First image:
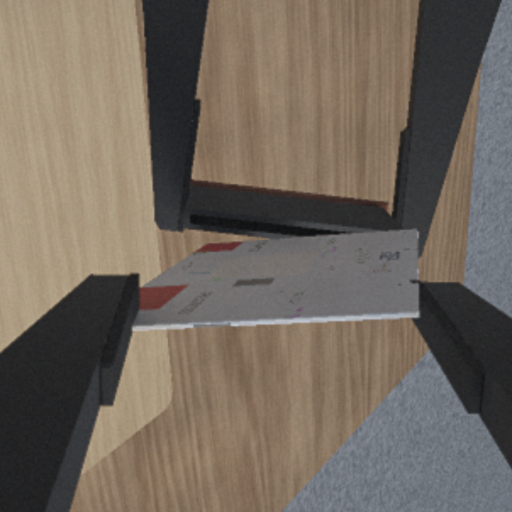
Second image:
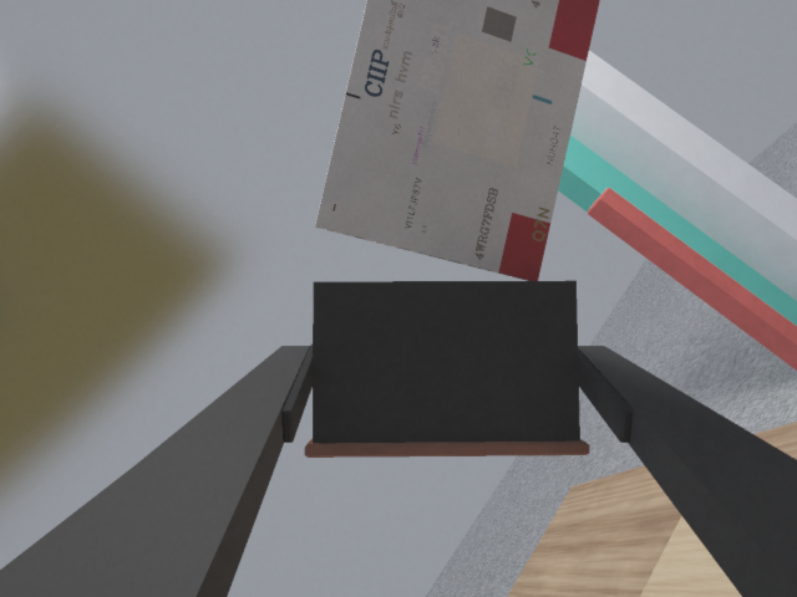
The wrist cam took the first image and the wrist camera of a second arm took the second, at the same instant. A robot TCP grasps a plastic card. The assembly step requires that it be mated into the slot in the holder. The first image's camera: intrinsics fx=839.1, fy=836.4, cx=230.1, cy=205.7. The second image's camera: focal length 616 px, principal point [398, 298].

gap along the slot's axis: 6.0 mm
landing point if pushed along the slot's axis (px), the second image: [431, 282]
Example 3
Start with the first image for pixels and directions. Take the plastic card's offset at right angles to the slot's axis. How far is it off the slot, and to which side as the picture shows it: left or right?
2.9 mm to the right
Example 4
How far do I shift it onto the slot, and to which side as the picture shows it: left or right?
2.9 mm to the left
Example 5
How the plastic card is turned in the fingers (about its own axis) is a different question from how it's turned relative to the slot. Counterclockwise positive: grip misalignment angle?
+7.5°
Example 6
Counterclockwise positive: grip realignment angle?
-7.5°
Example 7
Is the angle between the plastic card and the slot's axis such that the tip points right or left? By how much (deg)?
right, 12.6 degrees
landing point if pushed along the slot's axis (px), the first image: [306, 233]
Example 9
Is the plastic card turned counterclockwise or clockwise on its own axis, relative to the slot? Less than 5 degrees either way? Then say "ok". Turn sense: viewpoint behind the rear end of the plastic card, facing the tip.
counterclockwise
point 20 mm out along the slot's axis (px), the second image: [443, 195]
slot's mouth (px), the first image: [295, 231]
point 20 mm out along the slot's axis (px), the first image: [302, 249]
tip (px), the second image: [430, 256]
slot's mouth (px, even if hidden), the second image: [444, 282]
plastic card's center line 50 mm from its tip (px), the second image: [478, 44]
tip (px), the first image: [309, 238]
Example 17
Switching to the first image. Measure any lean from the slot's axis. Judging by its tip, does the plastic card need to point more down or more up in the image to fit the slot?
up
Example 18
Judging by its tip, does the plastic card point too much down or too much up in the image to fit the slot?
down
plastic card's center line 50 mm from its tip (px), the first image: [278, 277]
